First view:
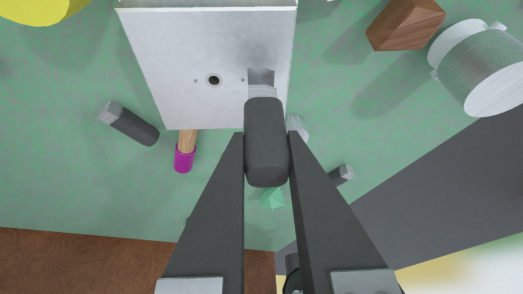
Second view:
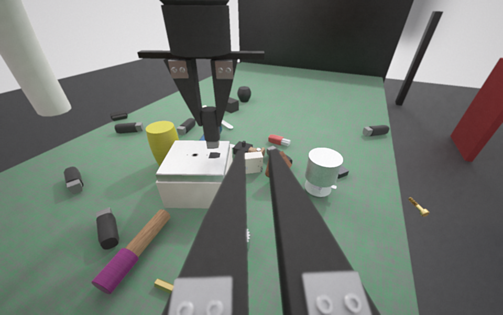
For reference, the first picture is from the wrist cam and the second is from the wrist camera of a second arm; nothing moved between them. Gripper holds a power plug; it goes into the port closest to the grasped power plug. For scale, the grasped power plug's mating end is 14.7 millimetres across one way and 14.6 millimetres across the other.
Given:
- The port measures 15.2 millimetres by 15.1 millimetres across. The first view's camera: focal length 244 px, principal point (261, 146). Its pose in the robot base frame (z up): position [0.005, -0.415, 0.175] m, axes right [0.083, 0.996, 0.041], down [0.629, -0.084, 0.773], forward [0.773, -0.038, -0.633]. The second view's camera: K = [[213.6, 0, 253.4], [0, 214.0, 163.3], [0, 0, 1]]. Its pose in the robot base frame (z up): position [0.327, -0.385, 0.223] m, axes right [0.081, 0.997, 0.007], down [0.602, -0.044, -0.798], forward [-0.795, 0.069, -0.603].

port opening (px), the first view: (261, 79)
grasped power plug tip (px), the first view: (262, 95)
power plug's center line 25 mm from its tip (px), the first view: (264, 130)
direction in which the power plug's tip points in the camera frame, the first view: [-0.04, -0.77, 0.63]
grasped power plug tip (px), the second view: (213, 146)
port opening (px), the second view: (214, 155)
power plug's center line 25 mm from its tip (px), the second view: (211, 128)
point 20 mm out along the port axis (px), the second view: (213, 142)
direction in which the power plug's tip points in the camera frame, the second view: [-0.01, 0.80, 0.60]
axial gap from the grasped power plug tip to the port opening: 0.015 m
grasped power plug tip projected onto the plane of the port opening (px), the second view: (214, 155)
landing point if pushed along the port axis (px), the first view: (261, 79)
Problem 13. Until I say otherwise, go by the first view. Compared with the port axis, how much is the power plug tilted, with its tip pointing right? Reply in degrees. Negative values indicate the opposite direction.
0.0
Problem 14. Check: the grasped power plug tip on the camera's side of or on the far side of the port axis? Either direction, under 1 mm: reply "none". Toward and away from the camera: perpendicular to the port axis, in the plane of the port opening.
none
